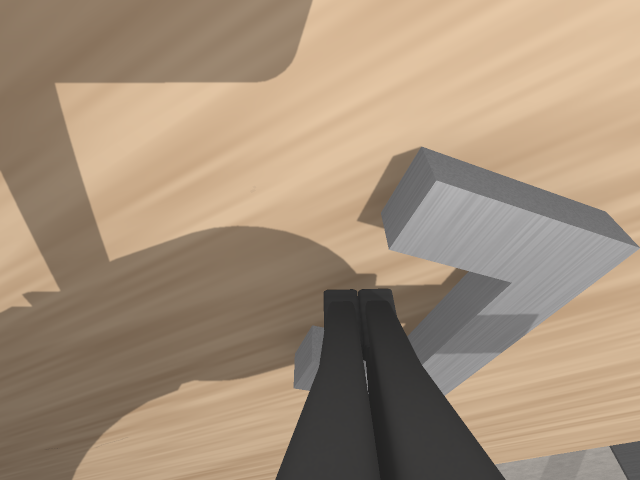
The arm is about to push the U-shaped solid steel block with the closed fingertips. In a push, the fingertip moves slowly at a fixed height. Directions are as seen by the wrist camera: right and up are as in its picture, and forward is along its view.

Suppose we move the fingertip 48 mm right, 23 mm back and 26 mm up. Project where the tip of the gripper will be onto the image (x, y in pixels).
(601, 189)

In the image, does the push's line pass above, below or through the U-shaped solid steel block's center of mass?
Above it

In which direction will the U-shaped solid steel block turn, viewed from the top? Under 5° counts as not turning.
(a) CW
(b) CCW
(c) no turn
a
